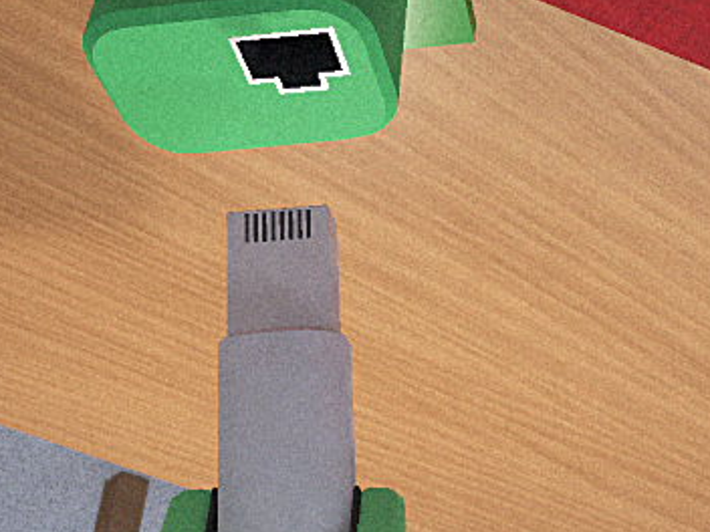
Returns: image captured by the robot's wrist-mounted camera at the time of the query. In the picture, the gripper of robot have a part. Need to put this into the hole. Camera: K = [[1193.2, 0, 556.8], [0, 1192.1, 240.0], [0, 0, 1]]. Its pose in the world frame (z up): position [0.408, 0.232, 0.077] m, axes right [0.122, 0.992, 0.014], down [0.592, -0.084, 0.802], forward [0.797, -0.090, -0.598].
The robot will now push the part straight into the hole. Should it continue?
No. Swing the part's tail end 9° left and 17° toward the camera, pivoting on its leading end. Twist it 8° counterclockwise, as seen from its tail end. Move the part 2.2 mm left and 5.2 mm toward the camera. Then guide it straight in.

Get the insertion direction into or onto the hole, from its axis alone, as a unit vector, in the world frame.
[0.00, 0.00, -1.00]

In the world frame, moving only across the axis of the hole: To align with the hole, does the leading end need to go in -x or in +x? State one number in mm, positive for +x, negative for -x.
-5.6

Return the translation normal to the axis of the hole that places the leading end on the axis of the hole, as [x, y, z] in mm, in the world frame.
[-5.6, 0.0, 0.0]

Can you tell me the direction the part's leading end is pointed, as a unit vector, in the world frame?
[-0.33, -0.04, -0.94]

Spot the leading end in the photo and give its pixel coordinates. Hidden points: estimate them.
x=282, y=217

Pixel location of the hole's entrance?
x=290, y=56

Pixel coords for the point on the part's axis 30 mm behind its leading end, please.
x=288, y=474

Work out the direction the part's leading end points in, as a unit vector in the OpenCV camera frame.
[-0.09, -0.95, 0.31]

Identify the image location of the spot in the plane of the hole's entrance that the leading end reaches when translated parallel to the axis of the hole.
x=303, y=87

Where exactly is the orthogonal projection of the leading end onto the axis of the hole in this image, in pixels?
x=268, y=186
